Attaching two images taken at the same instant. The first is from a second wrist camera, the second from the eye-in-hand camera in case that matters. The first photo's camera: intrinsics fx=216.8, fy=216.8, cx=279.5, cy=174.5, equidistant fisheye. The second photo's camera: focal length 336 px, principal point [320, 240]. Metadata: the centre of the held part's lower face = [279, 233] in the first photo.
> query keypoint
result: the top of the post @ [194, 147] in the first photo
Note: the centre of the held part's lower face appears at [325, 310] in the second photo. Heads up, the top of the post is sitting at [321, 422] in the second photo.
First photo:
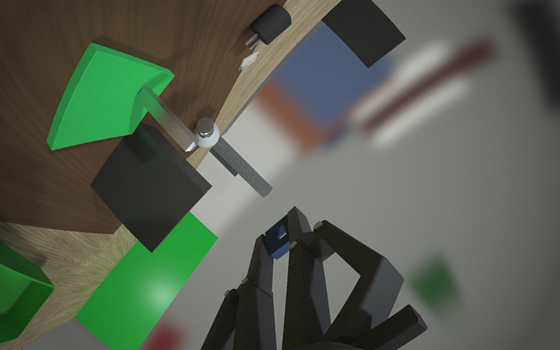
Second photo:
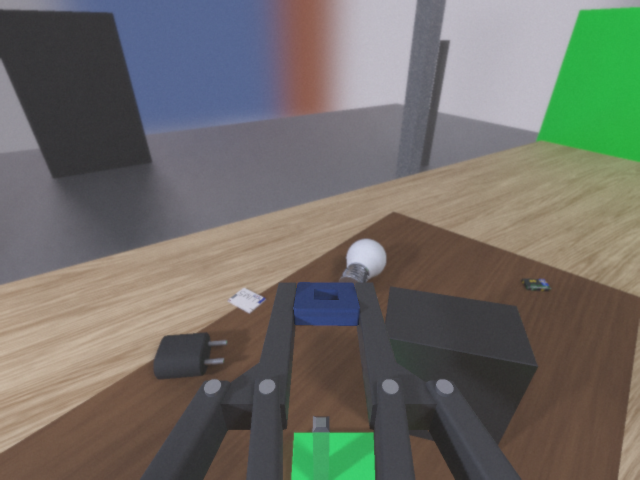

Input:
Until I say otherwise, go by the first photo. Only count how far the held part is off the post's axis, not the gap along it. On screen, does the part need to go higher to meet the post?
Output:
Yes

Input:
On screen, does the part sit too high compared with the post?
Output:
No

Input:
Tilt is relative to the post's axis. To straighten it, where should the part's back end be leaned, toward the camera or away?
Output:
It should be leaned toward the camera.
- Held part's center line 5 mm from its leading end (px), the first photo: [284, 236]
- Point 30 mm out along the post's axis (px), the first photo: [227, 180]
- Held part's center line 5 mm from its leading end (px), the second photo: [326, 299]
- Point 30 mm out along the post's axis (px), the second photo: [321, 386]
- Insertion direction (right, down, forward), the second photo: [0.00, 0.85, 0.52]
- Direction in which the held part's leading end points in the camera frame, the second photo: [-0.01, 0.96, 0.27]
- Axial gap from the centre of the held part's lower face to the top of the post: 79 mm
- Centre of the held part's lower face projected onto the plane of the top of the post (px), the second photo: [324, 423]
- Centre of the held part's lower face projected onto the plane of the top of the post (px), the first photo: [192, 149]
